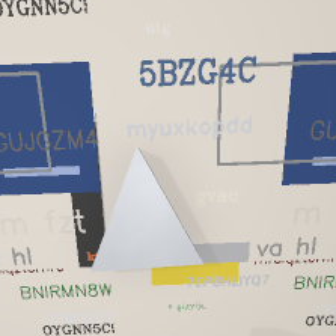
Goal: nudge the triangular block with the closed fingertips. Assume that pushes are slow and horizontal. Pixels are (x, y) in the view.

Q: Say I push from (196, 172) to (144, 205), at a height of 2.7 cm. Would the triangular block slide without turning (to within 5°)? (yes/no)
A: no

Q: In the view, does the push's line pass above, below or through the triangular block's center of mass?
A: Above it

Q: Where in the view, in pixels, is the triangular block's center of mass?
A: (144, 225)

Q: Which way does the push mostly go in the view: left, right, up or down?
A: left
